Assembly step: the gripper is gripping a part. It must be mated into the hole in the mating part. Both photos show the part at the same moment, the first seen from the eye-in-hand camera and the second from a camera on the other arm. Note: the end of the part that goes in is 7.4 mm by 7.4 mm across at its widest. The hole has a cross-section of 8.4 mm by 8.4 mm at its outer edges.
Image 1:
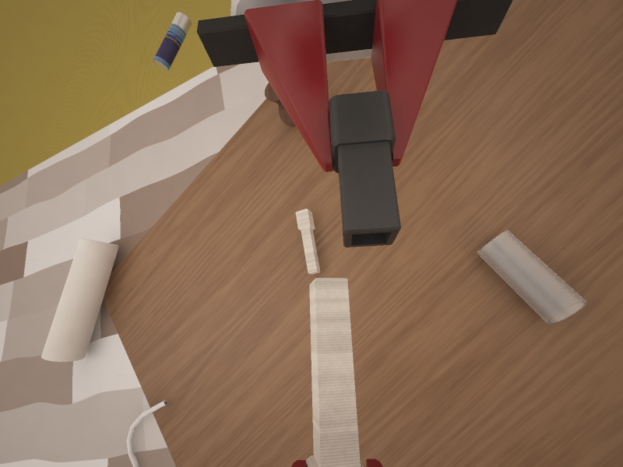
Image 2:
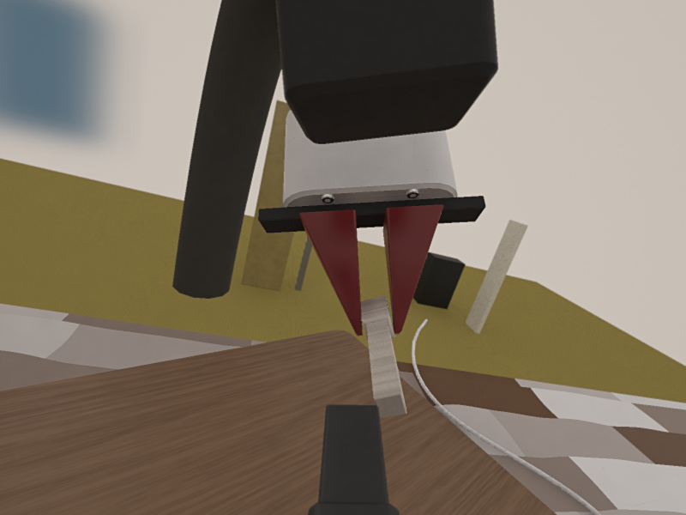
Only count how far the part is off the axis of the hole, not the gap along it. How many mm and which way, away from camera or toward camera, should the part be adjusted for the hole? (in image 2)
4.4 mm toward the camera.

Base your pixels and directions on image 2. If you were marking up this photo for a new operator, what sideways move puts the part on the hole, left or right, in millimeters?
Left, 9.9 mm
